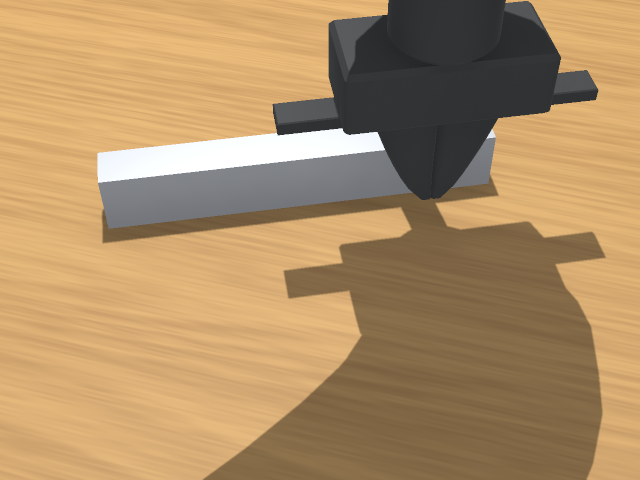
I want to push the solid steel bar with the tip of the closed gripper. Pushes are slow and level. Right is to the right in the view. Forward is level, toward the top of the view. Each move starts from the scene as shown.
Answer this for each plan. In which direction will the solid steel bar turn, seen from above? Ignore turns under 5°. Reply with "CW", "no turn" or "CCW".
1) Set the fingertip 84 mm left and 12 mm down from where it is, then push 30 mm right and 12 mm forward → no turn
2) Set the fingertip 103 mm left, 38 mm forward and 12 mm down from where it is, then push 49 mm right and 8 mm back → no turn
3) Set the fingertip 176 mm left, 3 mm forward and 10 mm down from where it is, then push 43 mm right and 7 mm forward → no turn
